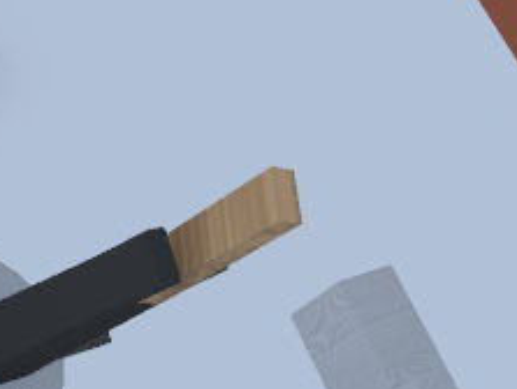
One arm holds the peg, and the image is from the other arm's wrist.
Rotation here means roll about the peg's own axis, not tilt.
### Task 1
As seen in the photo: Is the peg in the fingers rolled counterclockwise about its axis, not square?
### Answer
no
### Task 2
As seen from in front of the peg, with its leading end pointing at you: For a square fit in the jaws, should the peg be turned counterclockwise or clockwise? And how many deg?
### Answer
counterclockwise, 18°
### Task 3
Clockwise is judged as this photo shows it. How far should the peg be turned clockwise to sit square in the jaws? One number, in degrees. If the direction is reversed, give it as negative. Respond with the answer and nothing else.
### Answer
-18
